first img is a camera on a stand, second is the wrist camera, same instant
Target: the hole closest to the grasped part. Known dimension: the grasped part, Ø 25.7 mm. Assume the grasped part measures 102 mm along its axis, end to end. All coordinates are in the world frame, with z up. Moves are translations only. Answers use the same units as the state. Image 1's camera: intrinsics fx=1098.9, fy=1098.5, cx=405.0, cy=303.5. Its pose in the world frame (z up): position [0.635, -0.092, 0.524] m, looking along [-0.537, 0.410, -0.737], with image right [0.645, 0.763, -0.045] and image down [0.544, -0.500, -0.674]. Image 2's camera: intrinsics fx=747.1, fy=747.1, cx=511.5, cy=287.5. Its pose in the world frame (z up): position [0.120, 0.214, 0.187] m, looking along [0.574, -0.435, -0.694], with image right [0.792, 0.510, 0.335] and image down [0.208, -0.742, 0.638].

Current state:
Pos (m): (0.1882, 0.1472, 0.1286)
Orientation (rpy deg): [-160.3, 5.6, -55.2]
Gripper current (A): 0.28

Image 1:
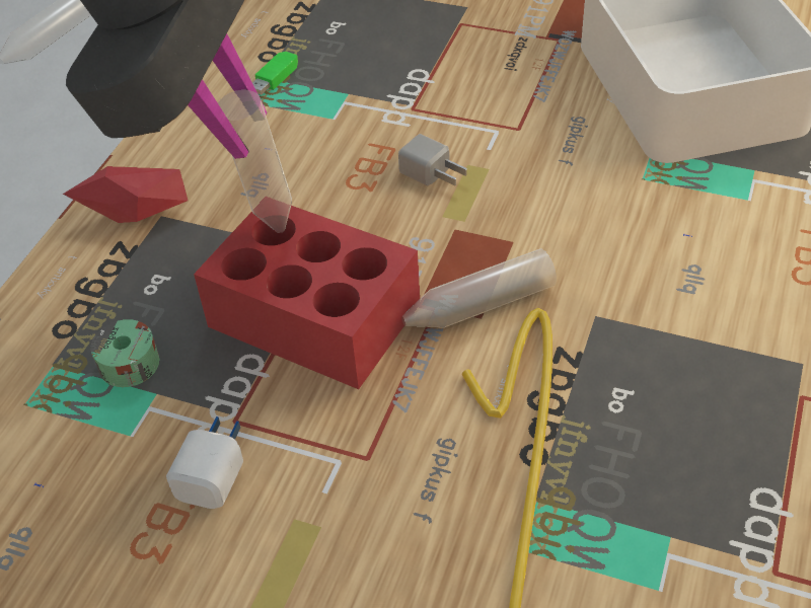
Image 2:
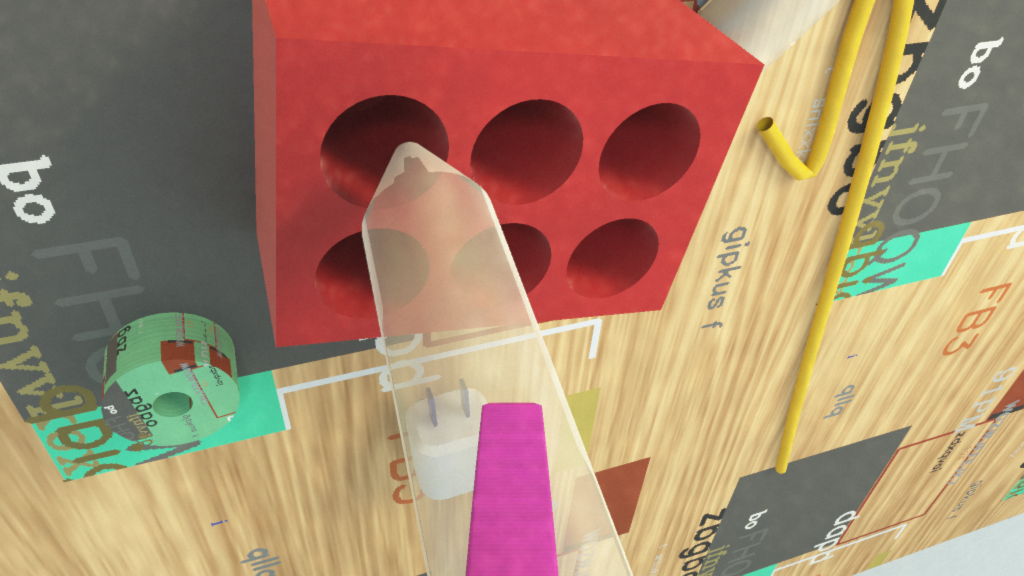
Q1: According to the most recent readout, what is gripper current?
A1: 0.28 A
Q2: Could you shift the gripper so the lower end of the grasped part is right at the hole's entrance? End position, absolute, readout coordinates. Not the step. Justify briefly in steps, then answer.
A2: Now at (0.1882, 0.1472, 0.1286)
Move by (-0.0037, -0.0026, -0.0018)
x: 0.1882 - 0.0037 = 0.1845
y: 0.1472 - 0.0026 = 0.1446
z: 0.1286 - 0.0018 = 0.1268
So: (0.1845, 0.1446, 0.1268)
